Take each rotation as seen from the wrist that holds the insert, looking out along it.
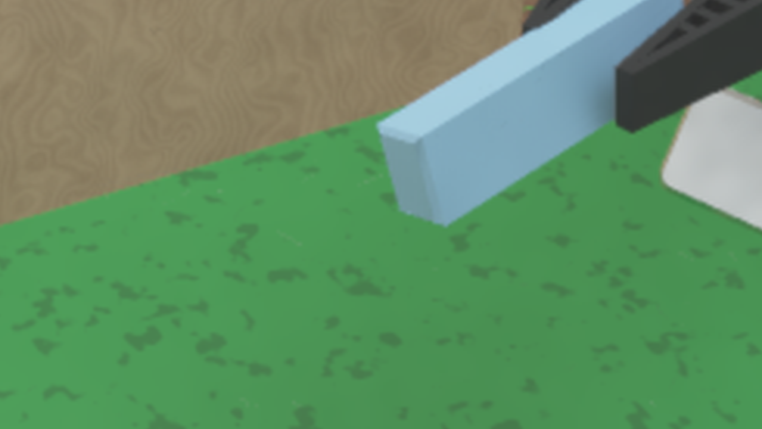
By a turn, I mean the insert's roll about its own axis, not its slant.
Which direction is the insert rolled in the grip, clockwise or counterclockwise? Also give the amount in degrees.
17° clockwise
